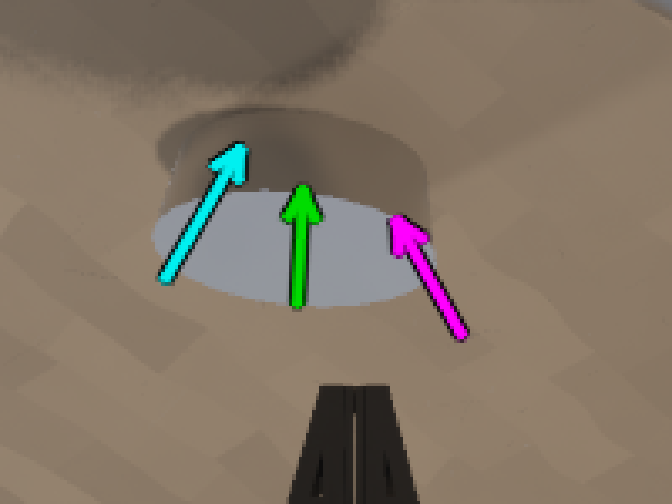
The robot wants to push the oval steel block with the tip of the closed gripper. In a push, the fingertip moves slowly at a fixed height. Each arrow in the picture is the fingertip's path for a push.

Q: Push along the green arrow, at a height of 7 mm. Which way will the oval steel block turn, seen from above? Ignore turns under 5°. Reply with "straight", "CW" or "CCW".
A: straight
